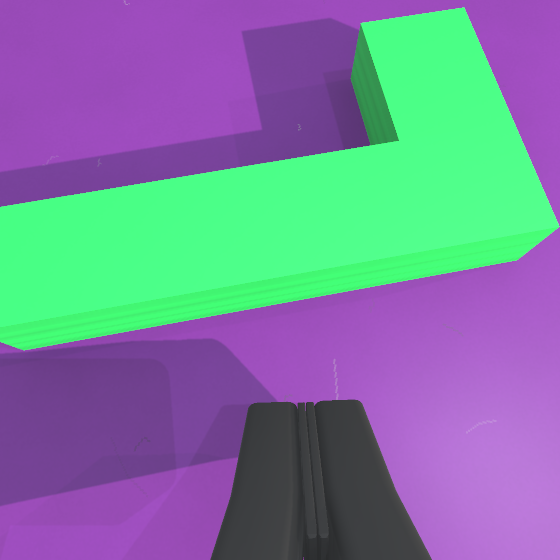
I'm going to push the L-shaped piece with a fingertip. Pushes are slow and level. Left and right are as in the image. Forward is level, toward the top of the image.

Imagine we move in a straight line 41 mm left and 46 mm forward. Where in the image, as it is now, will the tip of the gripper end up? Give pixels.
(132, 235)

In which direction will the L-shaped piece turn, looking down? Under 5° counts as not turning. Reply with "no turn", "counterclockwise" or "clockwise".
clockwise
